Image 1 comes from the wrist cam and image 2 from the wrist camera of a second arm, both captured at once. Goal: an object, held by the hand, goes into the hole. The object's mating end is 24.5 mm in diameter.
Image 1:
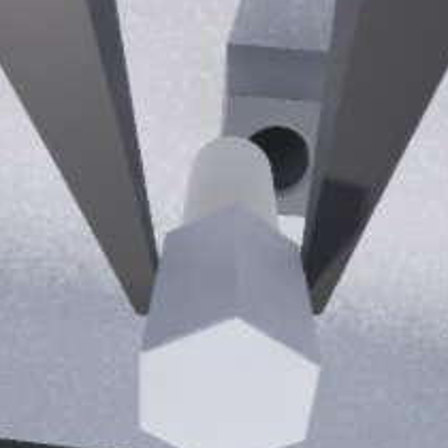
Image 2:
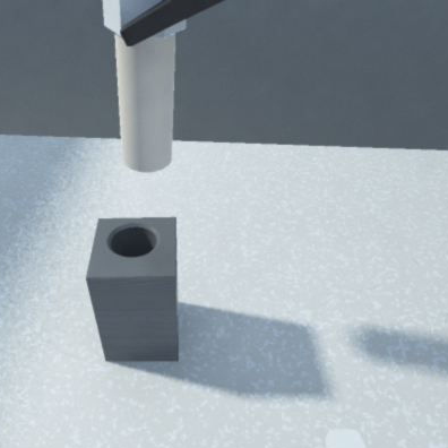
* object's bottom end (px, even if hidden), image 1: [230, 175]
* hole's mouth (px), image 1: [275, 161]
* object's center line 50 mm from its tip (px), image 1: [229, 251]
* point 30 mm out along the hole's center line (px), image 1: [282, 198]
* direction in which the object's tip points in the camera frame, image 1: [0.00, -0.55, 0.84]
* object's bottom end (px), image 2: [147, 161]
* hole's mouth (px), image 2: [133, 239]
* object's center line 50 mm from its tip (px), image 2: [145, 52]
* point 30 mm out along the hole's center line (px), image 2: [127, 191]
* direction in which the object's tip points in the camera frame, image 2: [-0.01, 0.73, 0.68]
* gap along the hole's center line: 35.9 mm
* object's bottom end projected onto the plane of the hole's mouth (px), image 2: [151, 218]
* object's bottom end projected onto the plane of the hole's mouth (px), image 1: [229, 133]
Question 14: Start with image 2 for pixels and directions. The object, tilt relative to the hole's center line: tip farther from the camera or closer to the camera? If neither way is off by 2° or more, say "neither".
neither
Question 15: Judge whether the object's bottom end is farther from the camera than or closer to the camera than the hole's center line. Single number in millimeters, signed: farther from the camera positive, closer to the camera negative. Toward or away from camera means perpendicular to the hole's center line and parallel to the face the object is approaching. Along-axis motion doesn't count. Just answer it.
16.1
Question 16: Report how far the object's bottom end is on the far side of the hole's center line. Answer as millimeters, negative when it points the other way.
16.1
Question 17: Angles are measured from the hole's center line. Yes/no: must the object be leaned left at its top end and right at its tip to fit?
yes
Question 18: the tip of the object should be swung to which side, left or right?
right
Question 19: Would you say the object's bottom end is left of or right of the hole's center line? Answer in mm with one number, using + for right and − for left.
10.7
